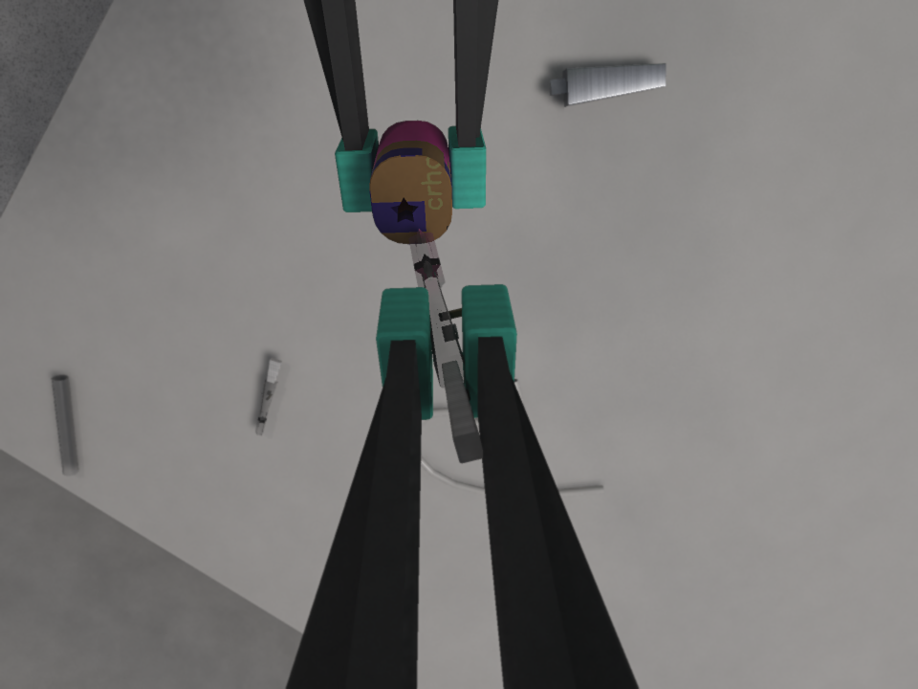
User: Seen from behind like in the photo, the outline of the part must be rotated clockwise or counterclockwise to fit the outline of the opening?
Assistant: clockwise

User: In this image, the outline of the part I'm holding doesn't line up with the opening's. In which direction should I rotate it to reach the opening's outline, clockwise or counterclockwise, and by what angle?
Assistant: Clockwise, 9°.

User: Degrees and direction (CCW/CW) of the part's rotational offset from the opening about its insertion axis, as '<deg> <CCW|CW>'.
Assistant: 9 CCW

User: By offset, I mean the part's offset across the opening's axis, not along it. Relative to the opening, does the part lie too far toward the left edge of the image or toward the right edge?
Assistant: It lies too far toward the right edge.

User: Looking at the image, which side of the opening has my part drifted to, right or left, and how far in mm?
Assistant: Right, 4.2 mm

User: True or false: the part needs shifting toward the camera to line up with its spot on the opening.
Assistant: True

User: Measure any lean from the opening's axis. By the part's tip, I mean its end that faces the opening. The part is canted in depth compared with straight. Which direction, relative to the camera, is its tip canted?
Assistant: Toward the camera

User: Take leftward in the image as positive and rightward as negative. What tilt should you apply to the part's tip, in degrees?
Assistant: -9°

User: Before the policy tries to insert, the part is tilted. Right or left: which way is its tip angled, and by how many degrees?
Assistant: Left, 9 degrees
